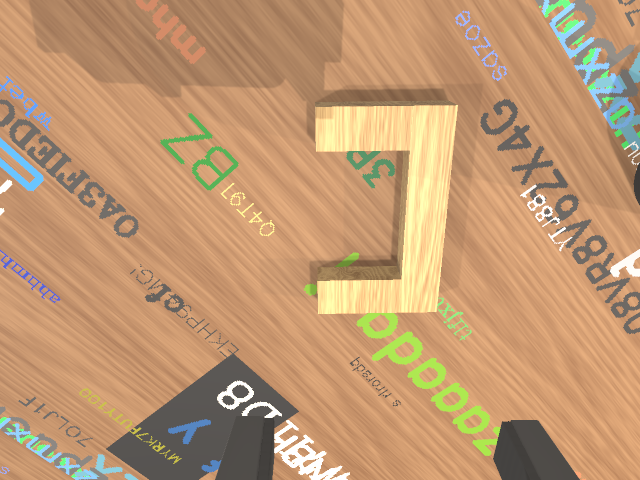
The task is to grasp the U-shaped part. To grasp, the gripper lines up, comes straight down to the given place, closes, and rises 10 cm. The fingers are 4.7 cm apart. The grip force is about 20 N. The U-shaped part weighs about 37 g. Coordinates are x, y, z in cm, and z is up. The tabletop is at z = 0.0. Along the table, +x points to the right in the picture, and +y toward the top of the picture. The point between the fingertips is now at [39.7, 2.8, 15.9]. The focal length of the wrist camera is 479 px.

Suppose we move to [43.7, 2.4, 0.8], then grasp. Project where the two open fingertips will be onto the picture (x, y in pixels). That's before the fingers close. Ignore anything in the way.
[375, 208] and [467, 210]

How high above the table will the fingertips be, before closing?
0.8 cm

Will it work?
Yes

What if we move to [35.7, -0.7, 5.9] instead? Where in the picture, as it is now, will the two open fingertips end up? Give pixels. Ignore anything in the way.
[201, 319] and [310, 321]

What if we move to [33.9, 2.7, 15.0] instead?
[19, 411] and [228, 414]

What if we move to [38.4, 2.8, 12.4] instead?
[234, 339] and [404, 342]

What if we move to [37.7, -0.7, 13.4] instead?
[214, 464] and [378, 466]
